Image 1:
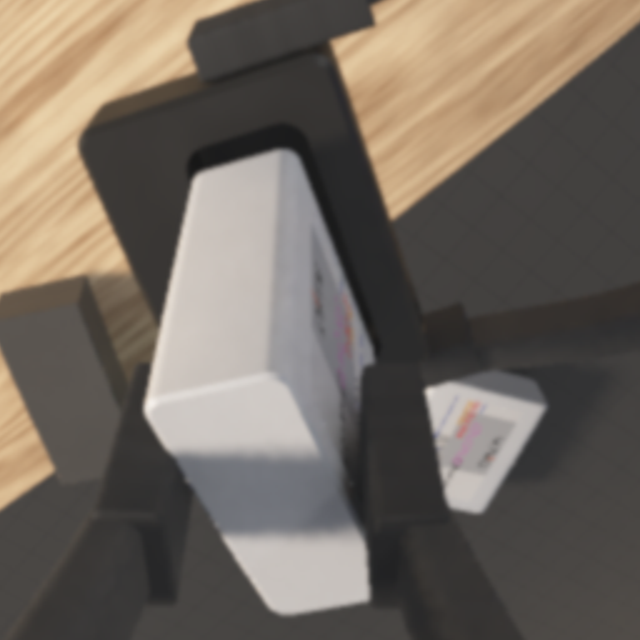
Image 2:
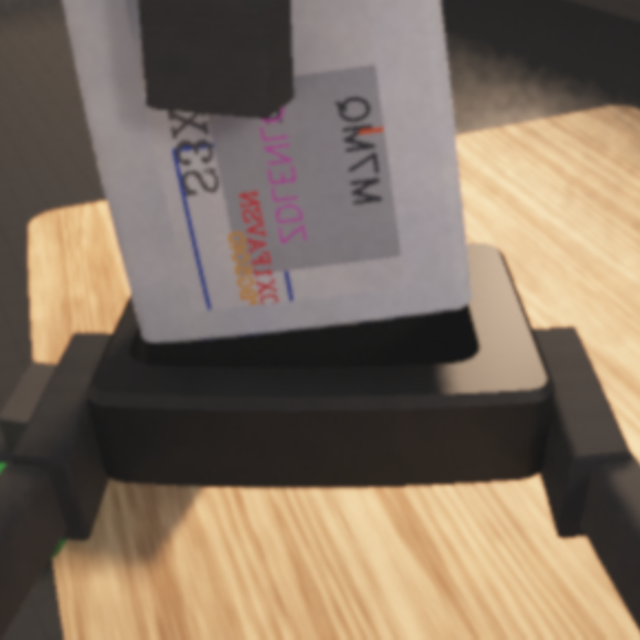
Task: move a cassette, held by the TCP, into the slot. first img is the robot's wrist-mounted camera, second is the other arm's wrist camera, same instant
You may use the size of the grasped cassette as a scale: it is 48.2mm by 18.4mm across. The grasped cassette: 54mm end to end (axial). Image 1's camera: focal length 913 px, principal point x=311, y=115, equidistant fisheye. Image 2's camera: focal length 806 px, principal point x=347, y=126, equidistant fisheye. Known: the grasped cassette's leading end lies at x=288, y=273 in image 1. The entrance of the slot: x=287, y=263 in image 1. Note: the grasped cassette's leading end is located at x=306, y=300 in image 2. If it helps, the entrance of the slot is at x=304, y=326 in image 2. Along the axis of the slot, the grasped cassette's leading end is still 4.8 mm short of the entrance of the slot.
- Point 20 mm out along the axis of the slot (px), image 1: x=285, y=320
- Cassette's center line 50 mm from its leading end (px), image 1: x=280, y=490
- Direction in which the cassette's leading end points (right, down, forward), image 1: [0.00, -0.44, 0.90]
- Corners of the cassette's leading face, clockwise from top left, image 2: x=168, y=290, x=455, y=256, x=470, y=307, x=144, y=344
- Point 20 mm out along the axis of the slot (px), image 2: x=299, y=207
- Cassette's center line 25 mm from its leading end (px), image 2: x=278, y=142
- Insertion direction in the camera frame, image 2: [0.02, 0.95, 0.31]
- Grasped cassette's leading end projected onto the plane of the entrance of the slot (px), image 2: x=307, y=327
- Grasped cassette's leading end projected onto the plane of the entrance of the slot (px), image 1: x=288, y=260
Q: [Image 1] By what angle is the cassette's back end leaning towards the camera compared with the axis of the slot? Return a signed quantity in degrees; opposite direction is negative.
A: -8
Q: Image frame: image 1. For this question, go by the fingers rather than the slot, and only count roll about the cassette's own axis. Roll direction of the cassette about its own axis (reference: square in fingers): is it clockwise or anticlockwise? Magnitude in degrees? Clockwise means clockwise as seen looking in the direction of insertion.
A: Anticlockwise, 18°
